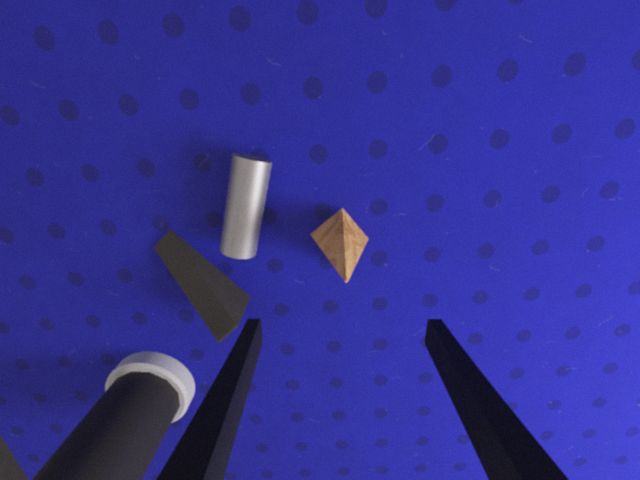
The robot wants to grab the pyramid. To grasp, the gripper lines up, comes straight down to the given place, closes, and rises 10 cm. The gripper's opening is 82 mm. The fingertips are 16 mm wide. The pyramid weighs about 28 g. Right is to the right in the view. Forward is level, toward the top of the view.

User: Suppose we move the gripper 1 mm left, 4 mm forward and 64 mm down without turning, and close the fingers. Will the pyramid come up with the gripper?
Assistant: Yes
